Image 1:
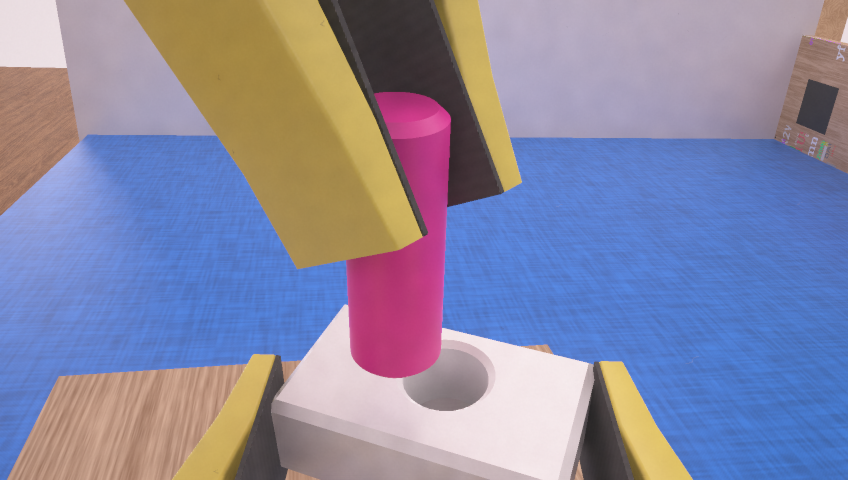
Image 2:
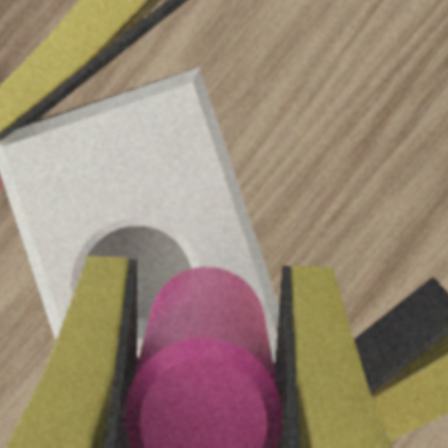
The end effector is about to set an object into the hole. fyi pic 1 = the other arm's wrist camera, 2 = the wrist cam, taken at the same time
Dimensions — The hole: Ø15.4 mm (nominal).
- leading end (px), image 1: [395, 353]
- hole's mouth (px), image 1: [445, 373]
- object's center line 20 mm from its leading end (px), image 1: [395, 249]
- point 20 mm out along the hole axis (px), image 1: [445, 283]
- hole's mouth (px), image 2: [136, 284]
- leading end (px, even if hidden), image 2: [207, 322]
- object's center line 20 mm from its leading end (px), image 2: [205, 362]
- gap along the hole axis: 9.5 mm
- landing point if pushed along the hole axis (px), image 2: [203, 306]
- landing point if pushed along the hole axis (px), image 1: [398, 394]
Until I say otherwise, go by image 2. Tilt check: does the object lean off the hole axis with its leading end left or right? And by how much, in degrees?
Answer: right, 3°
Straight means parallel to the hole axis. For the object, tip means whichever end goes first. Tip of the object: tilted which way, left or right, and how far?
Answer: 3° to the right
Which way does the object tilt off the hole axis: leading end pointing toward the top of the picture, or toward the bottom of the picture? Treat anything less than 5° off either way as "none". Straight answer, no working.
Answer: none
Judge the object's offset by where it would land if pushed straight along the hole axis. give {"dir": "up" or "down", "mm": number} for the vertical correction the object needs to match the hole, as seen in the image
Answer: {"dir": "up", "mm": 3.1}
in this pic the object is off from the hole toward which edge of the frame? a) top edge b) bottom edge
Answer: b
